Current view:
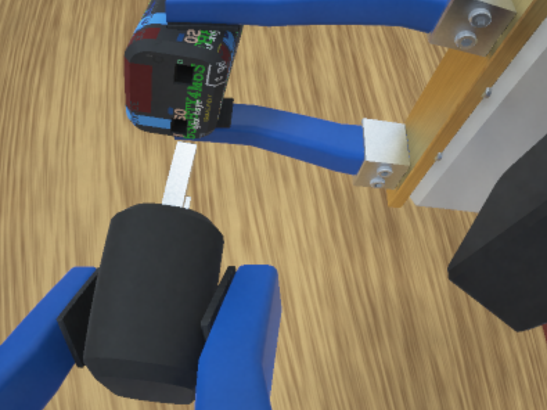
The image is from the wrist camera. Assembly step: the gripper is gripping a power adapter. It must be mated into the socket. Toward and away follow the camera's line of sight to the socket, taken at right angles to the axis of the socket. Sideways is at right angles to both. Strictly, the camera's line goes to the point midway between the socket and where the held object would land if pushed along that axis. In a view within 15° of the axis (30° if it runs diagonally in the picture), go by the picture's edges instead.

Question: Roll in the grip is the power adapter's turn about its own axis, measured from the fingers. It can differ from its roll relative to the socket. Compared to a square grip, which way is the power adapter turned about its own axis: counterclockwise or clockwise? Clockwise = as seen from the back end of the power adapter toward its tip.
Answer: Clockwise

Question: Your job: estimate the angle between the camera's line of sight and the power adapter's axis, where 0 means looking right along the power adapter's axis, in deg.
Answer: 59

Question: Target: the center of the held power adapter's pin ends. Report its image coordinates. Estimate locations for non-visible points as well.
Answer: (184, 177)

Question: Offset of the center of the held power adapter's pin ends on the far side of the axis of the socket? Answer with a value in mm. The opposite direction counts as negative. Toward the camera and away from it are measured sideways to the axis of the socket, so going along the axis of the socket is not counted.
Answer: -8.9

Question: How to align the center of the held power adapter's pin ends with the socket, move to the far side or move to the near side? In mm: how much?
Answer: 8.9 mm to the far side

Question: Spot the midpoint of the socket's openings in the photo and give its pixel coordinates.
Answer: (181, 102)

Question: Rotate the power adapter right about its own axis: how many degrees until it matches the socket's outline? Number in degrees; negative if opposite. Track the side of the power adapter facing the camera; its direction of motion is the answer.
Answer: 0

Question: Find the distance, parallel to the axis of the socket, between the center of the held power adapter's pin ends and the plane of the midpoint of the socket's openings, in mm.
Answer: 28.6 mm

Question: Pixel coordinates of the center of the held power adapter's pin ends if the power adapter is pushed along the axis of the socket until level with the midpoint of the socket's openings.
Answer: (208, 87)

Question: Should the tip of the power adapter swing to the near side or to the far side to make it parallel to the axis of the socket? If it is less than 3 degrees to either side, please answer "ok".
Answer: ok

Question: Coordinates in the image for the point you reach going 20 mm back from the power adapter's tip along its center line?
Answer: (167, 257)

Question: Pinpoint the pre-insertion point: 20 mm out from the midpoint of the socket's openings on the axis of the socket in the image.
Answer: (163, 161)
